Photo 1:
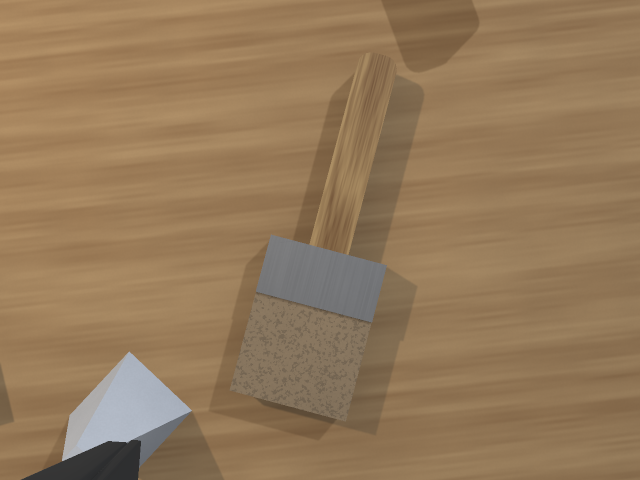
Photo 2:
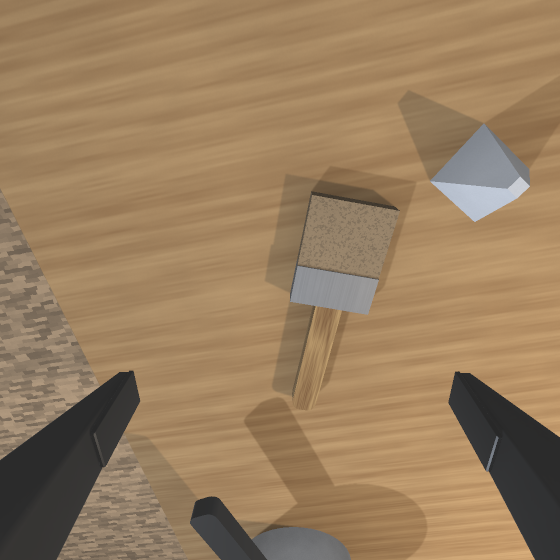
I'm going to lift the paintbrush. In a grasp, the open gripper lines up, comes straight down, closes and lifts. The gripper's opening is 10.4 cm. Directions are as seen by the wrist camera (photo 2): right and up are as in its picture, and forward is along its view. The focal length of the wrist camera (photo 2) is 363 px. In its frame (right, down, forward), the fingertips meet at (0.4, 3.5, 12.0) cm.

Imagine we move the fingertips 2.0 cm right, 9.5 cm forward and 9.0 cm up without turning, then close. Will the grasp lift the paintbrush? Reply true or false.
false

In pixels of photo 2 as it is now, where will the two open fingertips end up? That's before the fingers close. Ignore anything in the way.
(233, 189) and (409, 186)
